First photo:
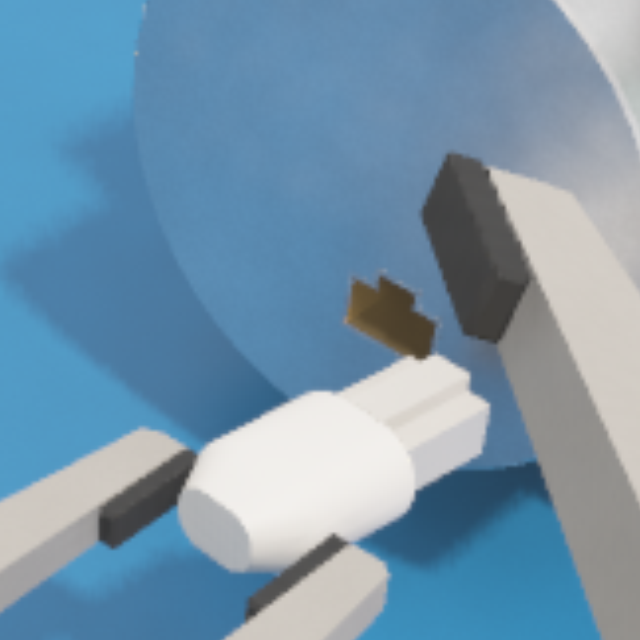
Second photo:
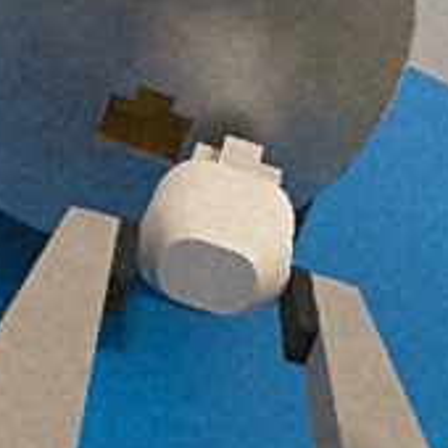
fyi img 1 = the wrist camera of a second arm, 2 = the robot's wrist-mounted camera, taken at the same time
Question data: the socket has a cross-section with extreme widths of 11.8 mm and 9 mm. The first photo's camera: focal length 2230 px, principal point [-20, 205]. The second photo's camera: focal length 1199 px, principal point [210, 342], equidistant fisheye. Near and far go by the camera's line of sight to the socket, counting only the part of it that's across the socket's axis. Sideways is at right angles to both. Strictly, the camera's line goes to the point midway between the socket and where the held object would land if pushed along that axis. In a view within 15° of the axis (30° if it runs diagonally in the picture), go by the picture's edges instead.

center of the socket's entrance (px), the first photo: [390, 322]
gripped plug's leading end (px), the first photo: [446, 403]
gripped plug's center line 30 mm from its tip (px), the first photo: [260, 504]
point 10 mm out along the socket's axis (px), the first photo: [338, 358]
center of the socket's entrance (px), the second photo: [144, 128]
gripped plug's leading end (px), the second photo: [232, 178]
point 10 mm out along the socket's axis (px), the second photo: [140, 151]
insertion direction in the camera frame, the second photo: [0.01, -0.47, 0.88]
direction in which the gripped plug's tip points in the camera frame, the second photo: [0.09, -0.41, 0.91]
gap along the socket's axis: 7 mm
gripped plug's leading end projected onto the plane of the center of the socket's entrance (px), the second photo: [231, 161]
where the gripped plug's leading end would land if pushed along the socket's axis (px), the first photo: [481, 377]
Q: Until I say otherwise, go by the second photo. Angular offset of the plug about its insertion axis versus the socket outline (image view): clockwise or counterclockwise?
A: counterclockwise
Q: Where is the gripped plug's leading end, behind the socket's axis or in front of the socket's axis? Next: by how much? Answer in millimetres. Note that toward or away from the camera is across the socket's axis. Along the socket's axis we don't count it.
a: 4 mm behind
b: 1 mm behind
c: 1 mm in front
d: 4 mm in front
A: a
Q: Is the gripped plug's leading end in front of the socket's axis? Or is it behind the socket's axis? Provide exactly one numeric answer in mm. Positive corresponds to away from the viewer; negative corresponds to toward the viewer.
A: 4
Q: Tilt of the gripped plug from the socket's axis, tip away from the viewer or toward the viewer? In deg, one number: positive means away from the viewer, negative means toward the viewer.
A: 4
